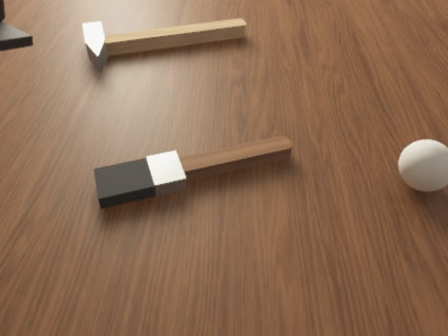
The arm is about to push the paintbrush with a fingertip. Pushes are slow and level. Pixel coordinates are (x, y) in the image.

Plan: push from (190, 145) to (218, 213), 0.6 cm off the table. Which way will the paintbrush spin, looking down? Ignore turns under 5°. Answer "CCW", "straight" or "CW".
CW
